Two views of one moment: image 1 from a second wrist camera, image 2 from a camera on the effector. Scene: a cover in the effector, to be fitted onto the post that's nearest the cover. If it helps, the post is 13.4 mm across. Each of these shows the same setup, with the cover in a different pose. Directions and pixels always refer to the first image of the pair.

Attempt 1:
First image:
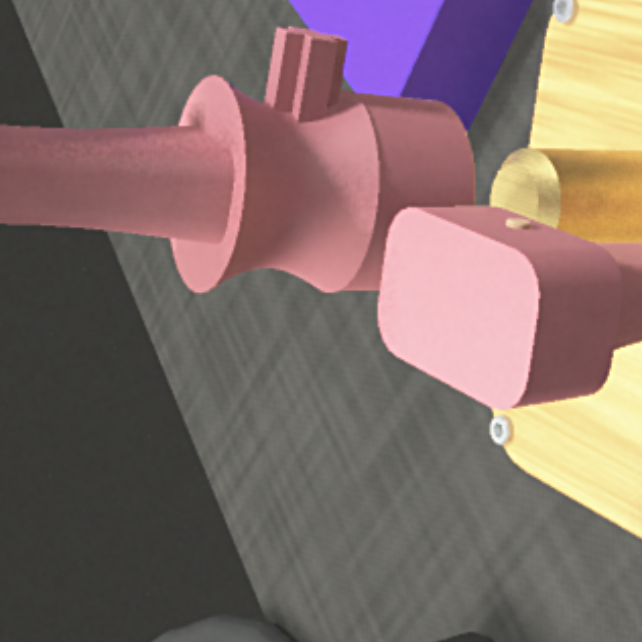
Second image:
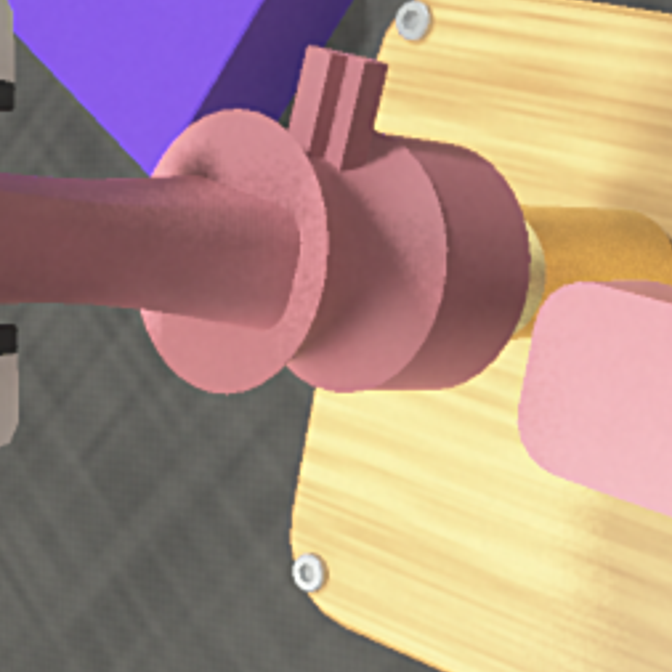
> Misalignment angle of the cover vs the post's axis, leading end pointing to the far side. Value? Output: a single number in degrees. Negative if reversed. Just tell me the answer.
-8

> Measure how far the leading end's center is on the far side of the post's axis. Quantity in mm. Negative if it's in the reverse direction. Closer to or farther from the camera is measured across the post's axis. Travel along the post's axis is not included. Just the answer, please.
-5.9

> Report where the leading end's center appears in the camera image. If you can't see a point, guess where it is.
[429, 195]

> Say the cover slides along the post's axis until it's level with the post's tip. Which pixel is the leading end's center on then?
[544, 194]

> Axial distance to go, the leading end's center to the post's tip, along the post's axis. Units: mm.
16.7 mm

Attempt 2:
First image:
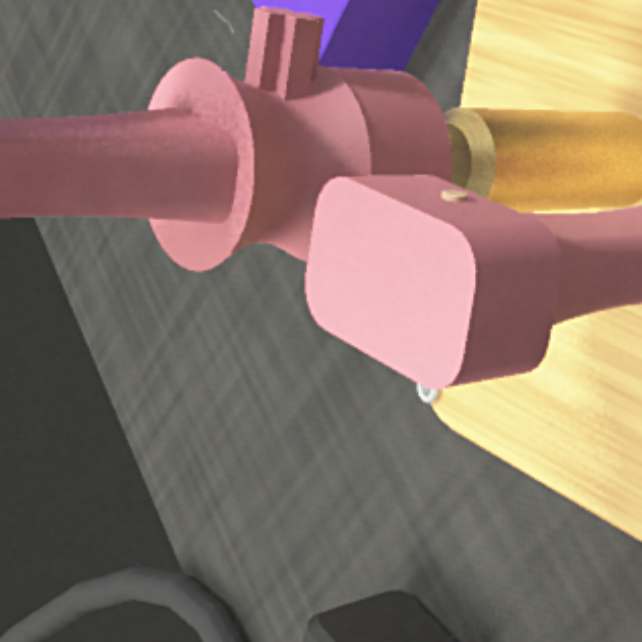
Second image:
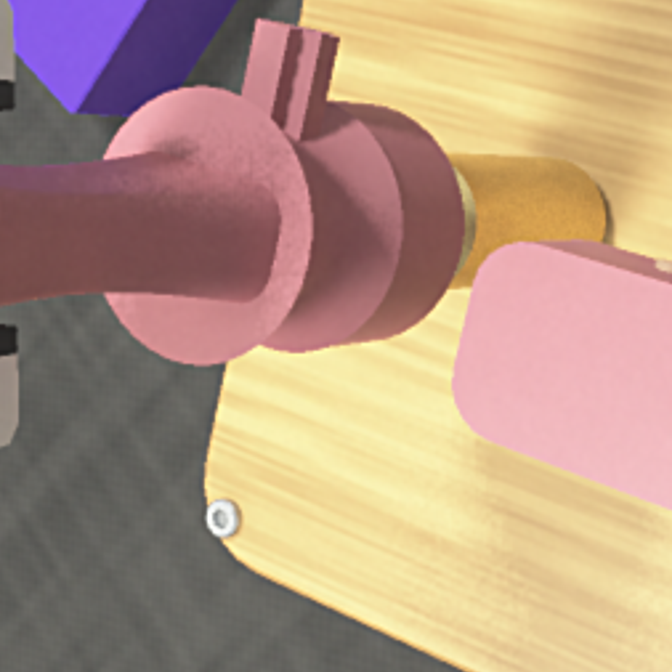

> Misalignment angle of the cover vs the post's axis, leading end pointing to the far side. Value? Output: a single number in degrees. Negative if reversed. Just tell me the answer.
0

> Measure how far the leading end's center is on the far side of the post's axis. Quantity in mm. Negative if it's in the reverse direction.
0.0

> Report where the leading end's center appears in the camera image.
[394, 162]

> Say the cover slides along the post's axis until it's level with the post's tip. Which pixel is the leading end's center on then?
[446, 161]

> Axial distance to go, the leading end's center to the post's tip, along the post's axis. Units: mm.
7.6 mm

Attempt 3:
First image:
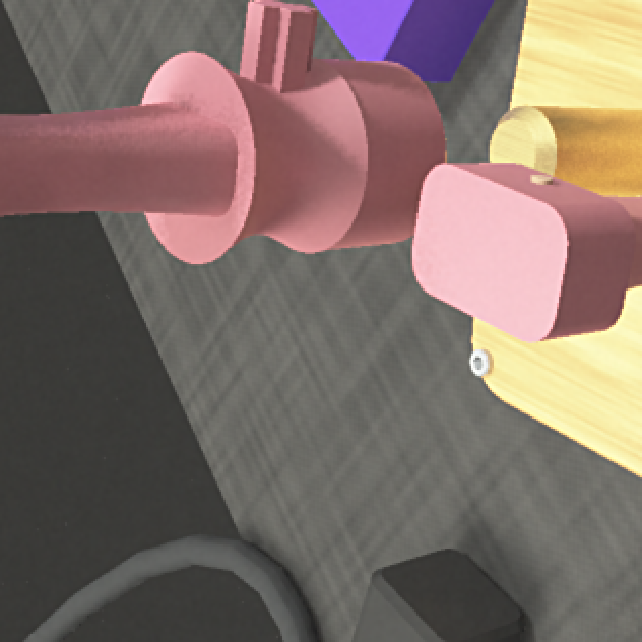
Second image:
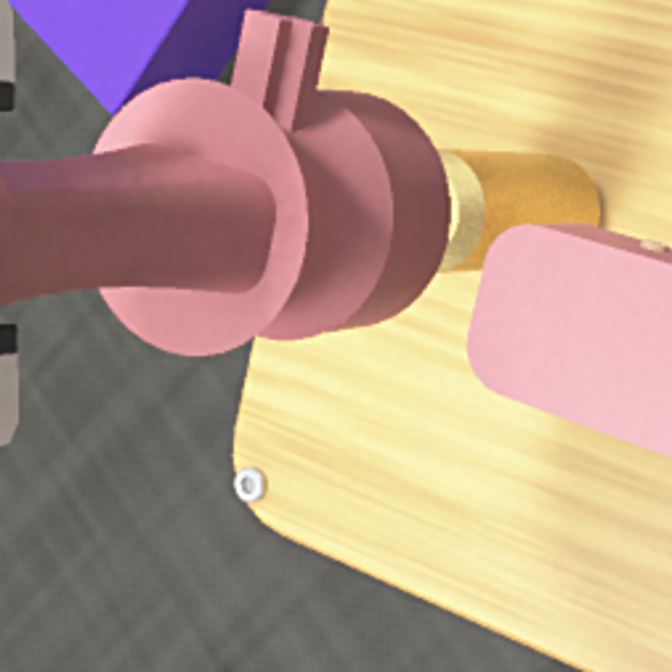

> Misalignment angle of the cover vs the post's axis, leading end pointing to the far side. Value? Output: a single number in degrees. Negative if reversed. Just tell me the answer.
2

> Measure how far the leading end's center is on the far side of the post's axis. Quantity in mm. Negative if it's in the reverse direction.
-7.2

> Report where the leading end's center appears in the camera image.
[387, 152]

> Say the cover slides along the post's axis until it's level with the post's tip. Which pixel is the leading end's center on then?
[548, 151]

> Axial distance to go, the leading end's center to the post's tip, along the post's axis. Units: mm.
25.7 mm
